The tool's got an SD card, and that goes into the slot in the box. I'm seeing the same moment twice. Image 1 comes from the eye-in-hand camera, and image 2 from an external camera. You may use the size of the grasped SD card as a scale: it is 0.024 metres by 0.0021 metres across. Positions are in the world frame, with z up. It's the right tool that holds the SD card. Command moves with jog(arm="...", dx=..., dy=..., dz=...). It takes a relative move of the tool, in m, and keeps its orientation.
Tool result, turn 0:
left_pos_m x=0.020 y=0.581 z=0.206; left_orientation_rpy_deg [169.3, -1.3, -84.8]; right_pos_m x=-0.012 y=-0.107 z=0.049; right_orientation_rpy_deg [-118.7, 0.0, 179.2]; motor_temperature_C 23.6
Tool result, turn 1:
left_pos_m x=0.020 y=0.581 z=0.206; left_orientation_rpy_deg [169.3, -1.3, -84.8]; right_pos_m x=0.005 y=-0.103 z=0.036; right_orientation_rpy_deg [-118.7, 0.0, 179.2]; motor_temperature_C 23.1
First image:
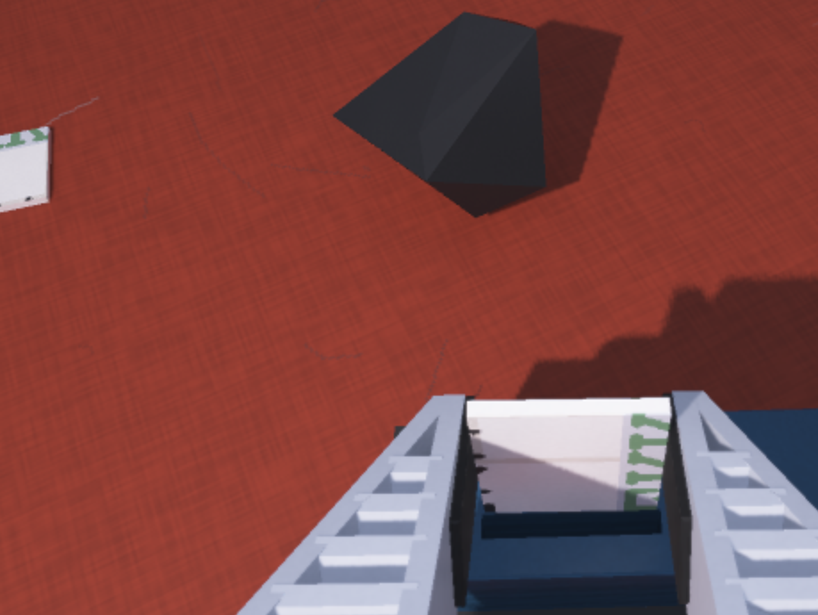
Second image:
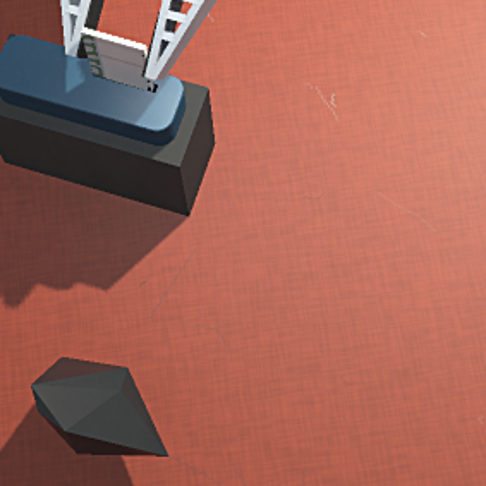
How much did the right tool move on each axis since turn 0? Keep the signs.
x=0.017 y=0.004 z=-0.013
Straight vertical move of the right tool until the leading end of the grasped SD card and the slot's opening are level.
jog(arm="right", dx=0.000, dy=0.000, dz=-0.003)
